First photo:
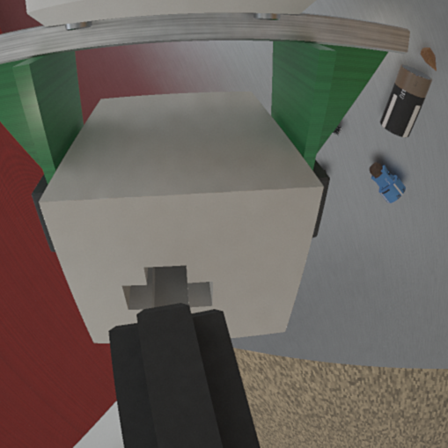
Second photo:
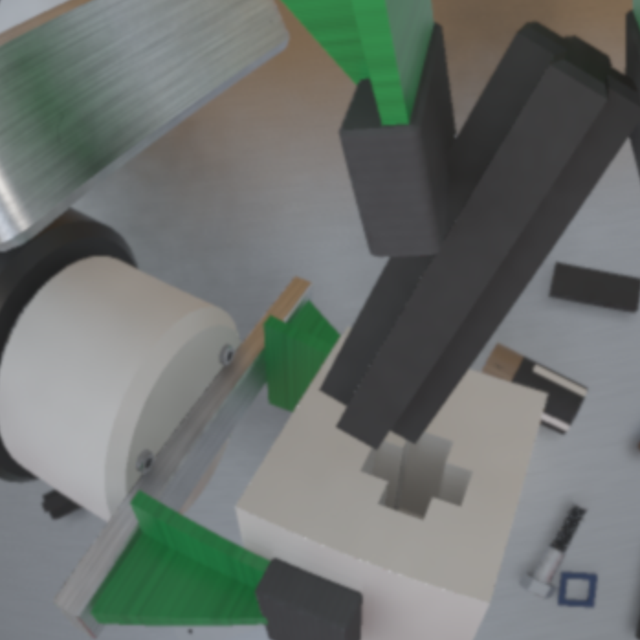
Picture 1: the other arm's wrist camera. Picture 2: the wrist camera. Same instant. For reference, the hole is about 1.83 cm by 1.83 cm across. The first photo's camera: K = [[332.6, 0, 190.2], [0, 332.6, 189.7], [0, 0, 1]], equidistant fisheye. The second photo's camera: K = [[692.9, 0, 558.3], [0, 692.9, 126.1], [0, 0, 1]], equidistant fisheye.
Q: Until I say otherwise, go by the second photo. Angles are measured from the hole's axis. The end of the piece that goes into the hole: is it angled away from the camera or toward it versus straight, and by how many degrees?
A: Toward the camera, 4°
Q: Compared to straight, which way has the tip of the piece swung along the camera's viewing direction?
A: Toward the camera
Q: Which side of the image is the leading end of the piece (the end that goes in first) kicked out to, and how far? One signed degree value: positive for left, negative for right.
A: 17°
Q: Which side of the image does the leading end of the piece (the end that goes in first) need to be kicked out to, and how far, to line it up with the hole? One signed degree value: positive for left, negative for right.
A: -17°
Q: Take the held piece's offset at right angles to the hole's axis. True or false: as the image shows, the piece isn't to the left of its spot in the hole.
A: False
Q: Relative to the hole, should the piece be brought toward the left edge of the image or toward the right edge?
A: It should be brought toward the right edge.
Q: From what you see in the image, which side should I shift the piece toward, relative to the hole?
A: The right
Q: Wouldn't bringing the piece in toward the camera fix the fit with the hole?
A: Yes
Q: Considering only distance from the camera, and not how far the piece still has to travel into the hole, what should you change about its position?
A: Move it closer to the camera
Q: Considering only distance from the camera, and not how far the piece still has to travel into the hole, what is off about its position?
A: It is too far from the camera
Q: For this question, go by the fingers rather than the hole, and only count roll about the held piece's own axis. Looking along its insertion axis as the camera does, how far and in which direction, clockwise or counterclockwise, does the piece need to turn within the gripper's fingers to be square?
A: It needs to turn 10° counterclockwise in the fingers.
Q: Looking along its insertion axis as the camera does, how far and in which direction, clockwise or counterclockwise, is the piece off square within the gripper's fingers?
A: It's 10° clockwise off square in the fingers.
